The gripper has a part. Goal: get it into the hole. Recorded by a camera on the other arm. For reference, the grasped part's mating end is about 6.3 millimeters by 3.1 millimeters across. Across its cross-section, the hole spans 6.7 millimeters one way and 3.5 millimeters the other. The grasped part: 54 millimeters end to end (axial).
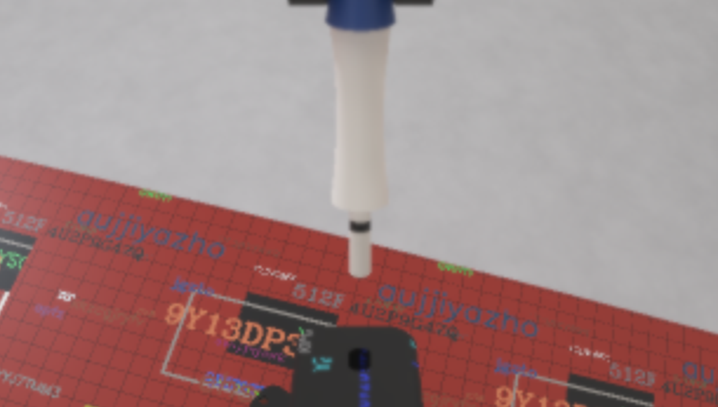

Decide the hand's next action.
It's lined up and straight, so guide it straight in.
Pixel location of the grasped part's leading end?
(360, 268)
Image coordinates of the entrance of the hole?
(359, 359)
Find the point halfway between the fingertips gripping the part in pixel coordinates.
(360, 2)
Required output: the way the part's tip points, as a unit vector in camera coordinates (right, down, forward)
[0.00, 0.87, 0.48]
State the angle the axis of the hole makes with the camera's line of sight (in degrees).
57.2
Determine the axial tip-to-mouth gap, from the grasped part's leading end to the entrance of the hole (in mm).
16.0
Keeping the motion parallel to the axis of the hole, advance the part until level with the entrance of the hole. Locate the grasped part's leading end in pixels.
(359, 359)
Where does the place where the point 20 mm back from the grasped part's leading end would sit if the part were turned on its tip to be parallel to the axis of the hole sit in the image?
(360, 138)
